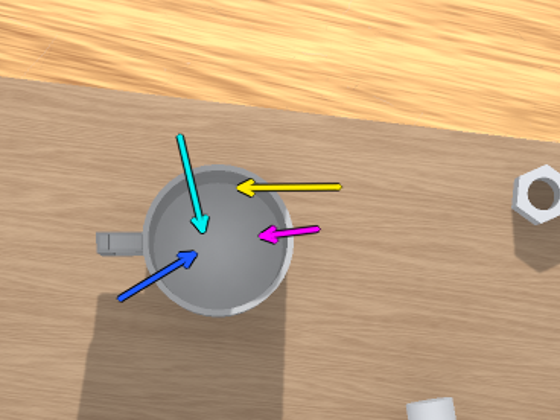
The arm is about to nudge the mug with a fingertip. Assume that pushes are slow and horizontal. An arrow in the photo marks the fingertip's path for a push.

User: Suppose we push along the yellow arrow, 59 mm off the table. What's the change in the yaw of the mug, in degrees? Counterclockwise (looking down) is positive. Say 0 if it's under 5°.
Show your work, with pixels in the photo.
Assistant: The push goes from (338, 187) to (239, 187).
In the photo, it goes mostly left.
The center of mass is at (208, 244).
The push's line passes above the center of mass.
Pushing left, above the center of mass, turns it counterclockwise.
Answer: 19
